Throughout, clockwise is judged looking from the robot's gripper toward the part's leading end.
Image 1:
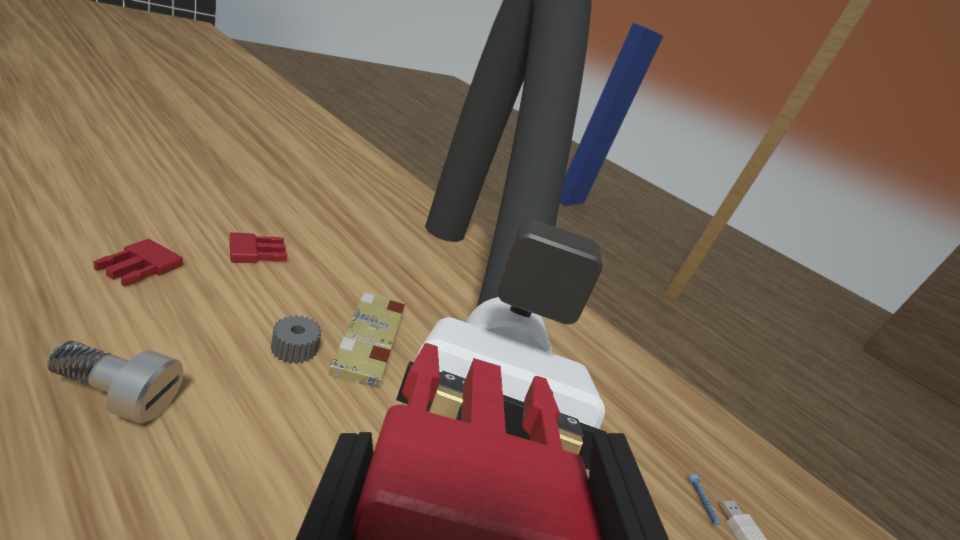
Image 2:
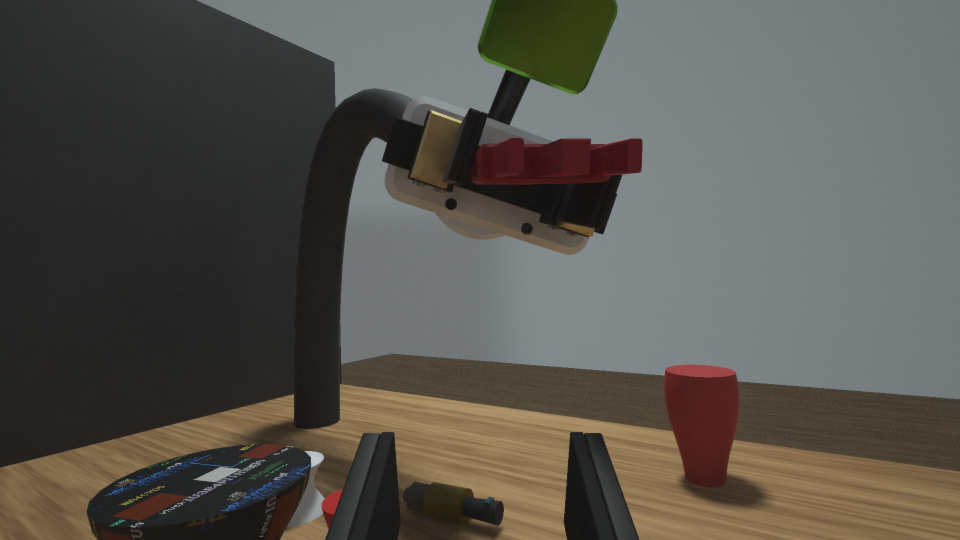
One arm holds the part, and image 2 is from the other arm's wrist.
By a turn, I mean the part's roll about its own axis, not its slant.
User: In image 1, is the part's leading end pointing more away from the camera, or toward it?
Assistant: away
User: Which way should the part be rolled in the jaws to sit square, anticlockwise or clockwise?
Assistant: anticlockwise
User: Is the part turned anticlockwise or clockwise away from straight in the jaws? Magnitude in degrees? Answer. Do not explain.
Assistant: 19° clockwise
